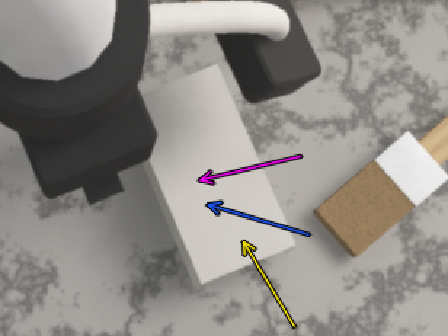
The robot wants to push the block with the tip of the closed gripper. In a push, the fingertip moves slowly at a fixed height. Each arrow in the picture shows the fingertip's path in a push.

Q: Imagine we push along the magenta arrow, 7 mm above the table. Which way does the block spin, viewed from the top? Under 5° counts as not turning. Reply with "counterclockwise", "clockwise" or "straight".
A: straight
